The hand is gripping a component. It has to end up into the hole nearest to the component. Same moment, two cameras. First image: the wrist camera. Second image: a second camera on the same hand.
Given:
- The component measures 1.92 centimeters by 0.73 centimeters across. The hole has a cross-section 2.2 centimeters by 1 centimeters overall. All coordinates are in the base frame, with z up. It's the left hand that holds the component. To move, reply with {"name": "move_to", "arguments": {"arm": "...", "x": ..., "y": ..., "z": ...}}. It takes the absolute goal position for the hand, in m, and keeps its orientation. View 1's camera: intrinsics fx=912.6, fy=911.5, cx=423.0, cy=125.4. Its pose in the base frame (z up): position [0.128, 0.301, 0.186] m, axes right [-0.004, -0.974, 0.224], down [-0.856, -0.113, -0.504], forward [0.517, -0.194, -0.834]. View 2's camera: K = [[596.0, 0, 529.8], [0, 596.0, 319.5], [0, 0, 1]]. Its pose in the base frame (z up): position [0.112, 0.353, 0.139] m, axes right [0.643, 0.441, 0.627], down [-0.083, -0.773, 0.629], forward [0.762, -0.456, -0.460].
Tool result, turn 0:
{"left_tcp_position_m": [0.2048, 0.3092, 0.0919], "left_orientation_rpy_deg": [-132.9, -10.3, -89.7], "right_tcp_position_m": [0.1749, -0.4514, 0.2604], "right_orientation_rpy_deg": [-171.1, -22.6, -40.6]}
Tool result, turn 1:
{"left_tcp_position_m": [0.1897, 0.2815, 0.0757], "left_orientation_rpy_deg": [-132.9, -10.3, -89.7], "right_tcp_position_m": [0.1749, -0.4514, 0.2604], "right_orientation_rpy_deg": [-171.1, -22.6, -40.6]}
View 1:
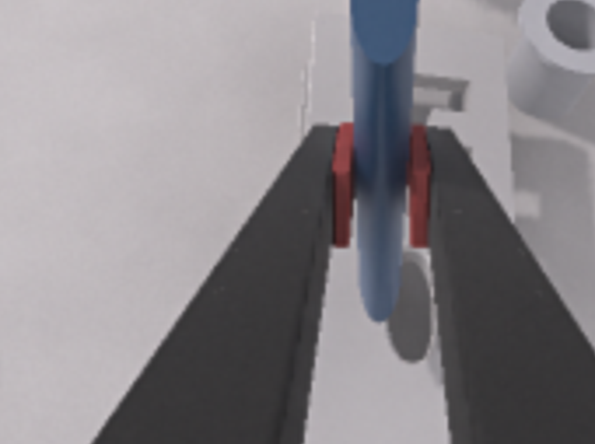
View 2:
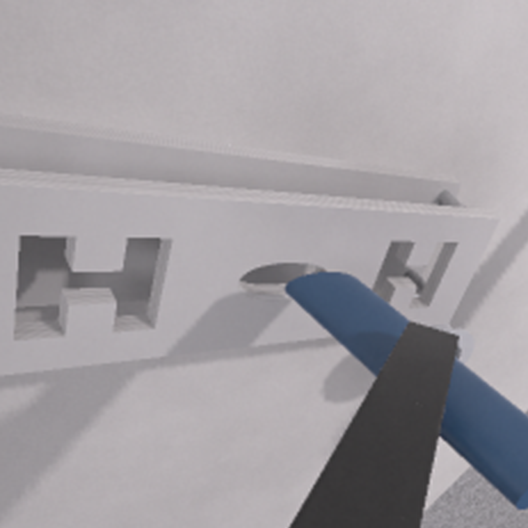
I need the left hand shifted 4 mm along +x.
{"name": "move_to", "arguments": {"arm": "left", "x": 0.1937, "y": 0.2815, "z": 0.0757}}
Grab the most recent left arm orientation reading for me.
[-132.9, -10.3, -89.7]
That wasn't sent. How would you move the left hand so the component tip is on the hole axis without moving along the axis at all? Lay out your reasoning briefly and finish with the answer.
Now at [0.1897, 0.2815, 0.0757]
Move by [-0.0005, -0.0090, 0.0000]
x: 0.1897 - 0.0005 = 0.1892
y: 0.2815 - 0.0090 = 0.2725
z: 0.0757 + 0.0000 = 0.0757
Answer: {"name": "move_to", "arguments": {"arm": "left", "x": 0.1892, "y": 0.2725, "z": 0.0757}}
